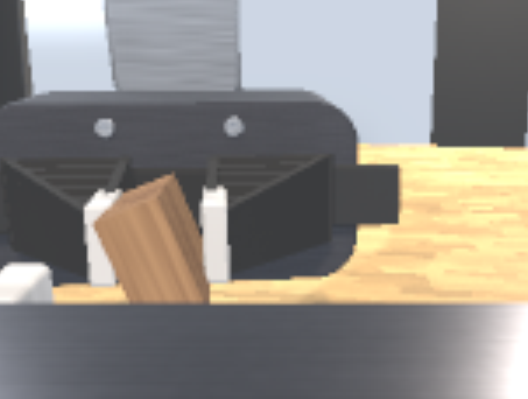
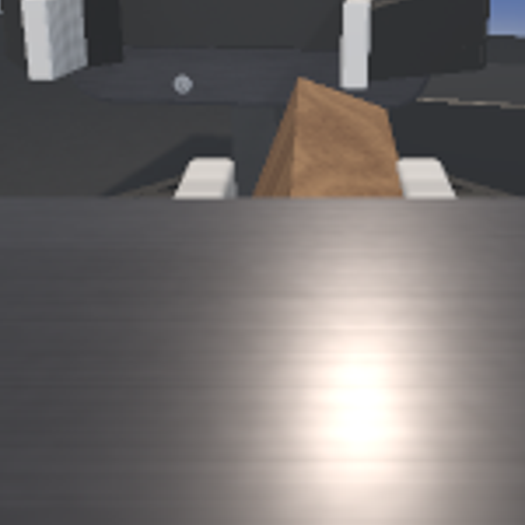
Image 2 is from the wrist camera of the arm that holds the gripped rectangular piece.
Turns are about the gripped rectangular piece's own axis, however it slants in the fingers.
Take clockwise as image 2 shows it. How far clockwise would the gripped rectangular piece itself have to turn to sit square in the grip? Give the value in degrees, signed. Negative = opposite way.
-20.9
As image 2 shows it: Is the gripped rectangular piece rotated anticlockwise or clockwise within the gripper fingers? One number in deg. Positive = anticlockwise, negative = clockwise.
-20.9
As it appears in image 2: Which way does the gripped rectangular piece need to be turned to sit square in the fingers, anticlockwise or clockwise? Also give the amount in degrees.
20.9 degrees anticlockwise
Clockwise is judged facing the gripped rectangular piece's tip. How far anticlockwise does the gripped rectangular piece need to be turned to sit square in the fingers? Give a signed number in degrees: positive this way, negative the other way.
-20.9
